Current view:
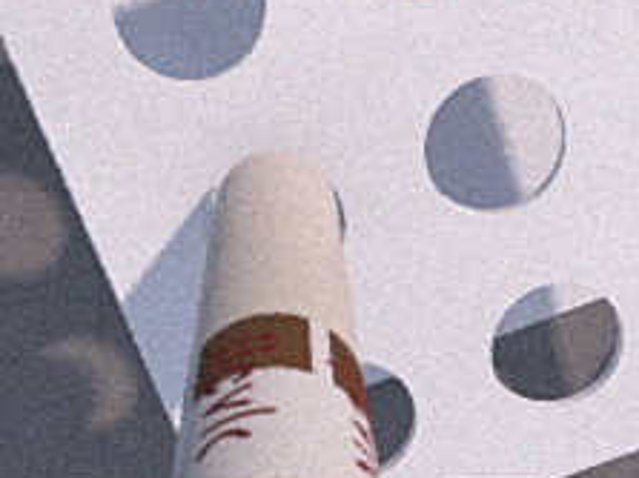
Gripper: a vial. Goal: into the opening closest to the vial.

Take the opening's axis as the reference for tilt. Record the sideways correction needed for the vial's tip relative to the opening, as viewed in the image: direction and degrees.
Left, 5.6°
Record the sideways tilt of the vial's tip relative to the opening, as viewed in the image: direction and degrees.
Right, 5.6°
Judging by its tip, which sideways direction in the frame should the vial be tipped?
Left
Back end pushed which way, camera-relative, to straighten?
Away from the camera.
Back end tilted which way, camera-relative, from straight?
Toward the camera.
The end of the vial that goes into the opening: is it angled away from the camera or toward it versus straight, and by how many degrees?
Away from the camera, 1.9°
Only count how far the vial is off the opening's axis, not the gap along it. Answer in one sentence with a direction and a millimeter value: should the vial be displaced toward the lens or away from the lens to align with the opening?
It should be displaced 4.4 mm away from the lens.
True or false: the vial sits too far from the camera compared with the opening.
False
